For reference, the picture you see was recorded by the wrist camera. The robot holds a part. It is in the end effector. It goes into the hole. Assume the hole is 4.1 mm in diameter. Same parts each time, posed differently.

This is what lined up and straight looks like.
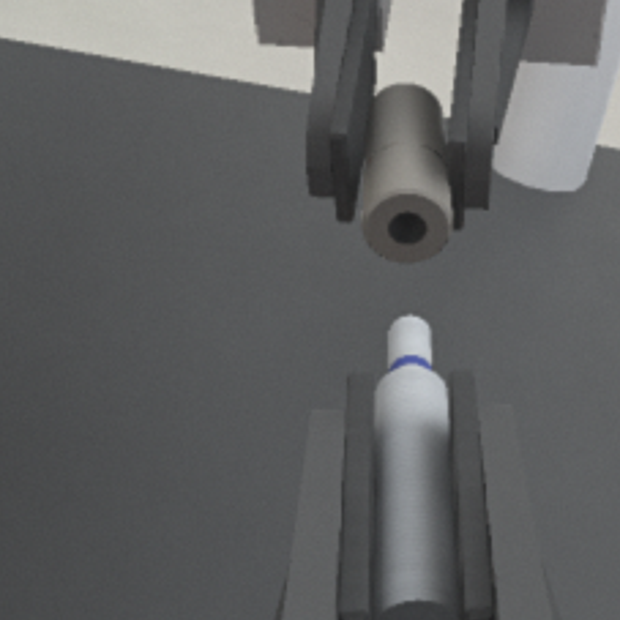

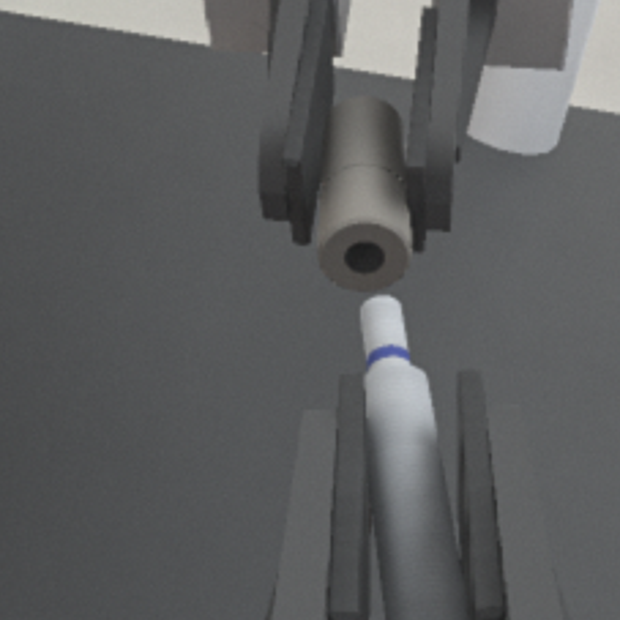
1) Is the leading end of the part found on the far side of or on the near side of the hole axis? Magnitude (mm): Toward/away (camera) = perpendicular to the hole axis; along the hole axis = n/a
3.3 mm to the near side
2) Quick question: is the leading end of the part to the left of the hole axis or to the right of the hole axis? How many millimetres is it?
1.3 mm right
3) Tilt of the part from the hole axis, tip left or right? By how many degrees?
6 degrees left
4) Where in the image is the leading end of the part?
(380, 308)
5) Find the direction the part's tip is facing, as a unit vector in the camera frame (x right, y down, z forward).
[-0.15, -0.64, 0.75]
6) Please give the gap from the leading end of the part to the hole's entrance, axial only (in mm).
11.5

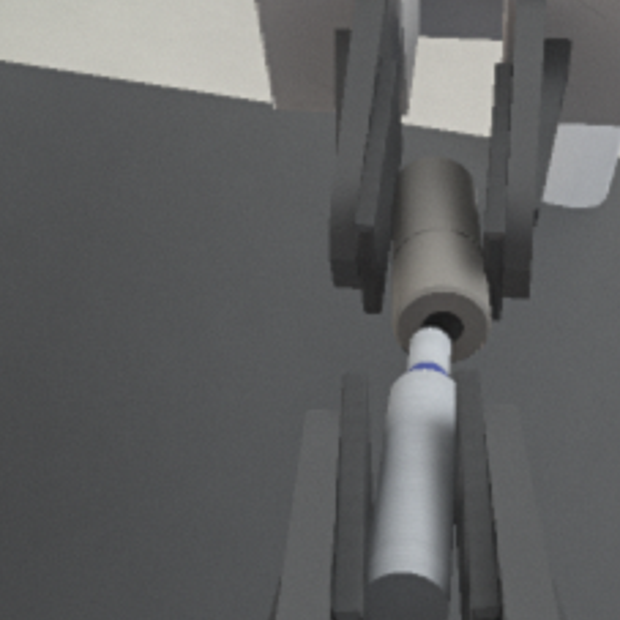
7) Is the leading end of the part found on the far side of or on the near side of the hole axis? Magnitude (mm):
0.7 mm to the near side
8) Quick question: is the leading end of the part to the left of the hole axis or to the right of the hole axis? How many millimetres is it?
1.2 mm left
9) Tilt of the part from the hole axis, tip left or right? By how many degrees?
5 degrees right
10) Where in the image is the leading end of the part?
(430, 344)
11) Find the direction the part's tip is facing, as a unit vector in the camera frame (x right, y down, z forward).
[0.06, -0.35, 0.93]
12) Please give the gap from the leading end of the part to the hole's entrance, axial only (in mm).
3.1

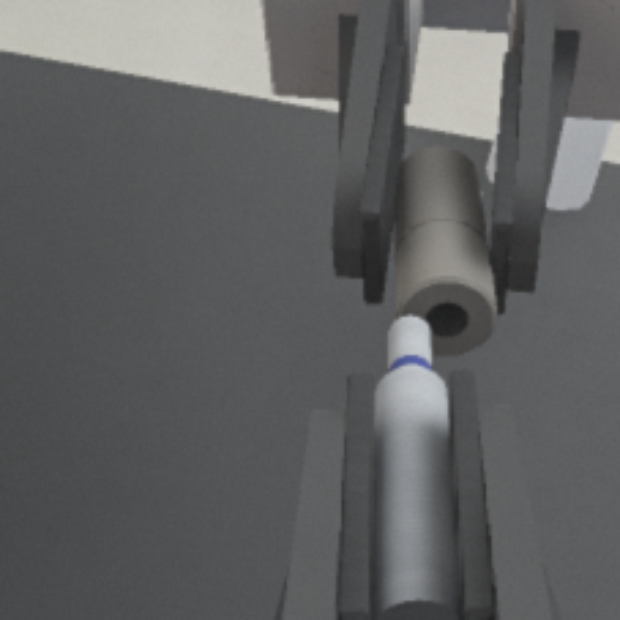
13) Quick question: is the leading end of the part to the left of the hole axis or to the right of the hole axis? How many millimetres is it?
3.4 mm left
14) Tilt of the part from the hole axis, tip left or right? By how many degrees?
0 degrees
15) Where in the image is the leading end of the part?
(409, 331)
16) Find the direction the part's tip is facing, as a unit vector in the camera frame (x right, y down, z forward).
[-0.03, -0.46, 0.89]
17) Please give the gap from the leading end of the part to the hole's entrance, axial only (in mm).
1.4

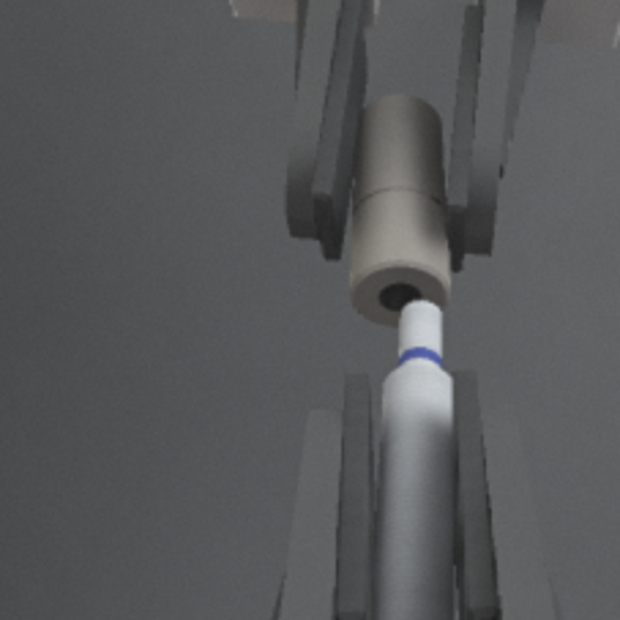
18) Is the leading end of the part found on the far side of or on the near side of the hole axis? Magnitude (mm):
0.8 mm to the near side
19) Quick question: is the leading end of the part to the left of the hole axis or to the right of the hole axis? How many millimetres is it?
1.9 mm right
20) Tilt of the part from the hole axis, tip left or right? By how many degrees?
2 degrees right
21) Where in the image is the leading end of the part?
(421, 314)
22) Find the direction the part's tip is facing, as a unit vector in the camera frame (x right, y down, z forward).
[0.02, -0.59, 0.81]
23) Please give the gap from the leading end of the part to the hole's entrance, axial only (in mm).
2.7

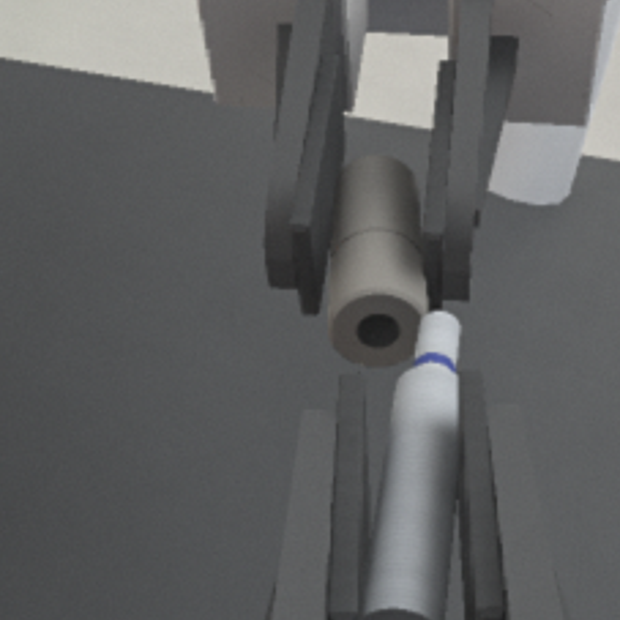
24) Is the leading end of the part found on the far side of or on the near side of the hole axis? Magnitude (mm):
1.2 mm to the near side
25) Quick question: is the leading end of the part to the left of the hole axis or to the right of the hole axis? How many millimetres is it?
5.7 mm right
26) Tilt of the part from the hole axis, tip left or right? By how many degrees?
8 degrees right
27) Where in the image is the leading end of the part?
(440, 326)
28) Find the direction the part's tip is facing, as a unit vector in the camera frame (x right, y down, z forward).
[0.10, -0.49, 0.86]
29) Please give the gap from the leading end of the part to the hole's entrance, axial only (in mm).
1.2

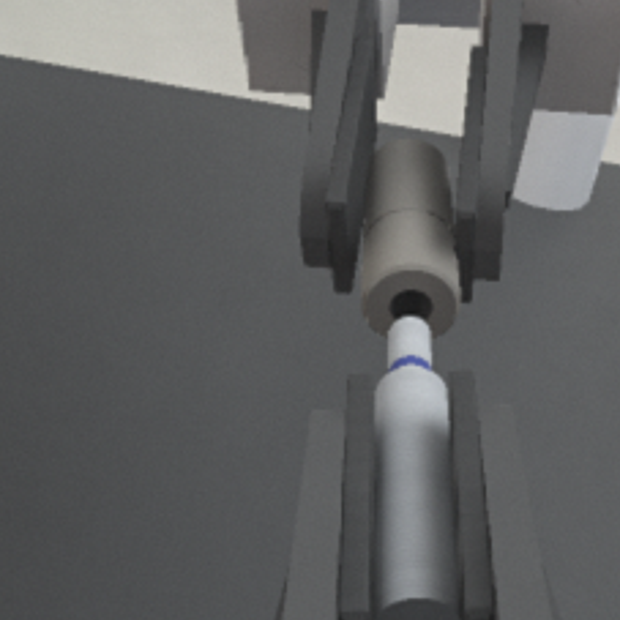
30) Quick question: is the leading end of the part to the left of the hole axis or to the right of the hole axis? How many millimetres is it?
0.2 mm left
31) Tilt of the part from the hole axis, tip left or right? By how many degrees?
0 degrees
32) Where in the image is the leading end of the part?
(409, 332)
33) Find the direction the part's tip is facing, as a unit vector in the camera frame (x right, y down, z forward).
[-0.03, -0.45, 0.89]
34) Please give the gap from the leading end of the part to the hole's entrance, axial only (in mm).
3.7

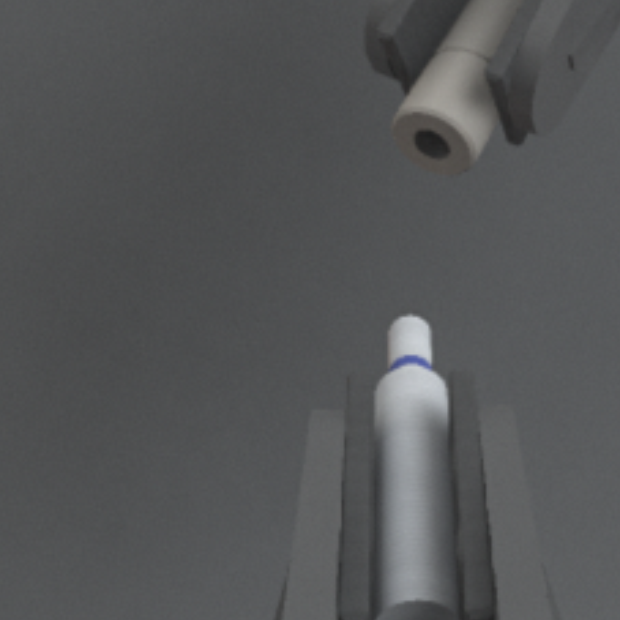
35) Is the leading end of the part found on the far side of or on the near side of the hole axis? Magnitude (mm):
1.6 mm to the far side
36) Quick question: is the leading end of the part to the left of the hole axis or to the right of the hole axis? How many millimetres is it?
7.0 mm right
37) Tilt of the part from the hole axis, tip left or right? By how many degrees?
18 degrees left
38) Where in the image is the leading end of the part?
(409, 331)
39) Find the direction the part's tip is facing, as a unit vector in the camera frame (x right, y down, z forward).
[-0.03, -0.46, 0.89]
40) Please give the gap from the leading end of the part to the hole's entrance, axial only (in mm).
18.7
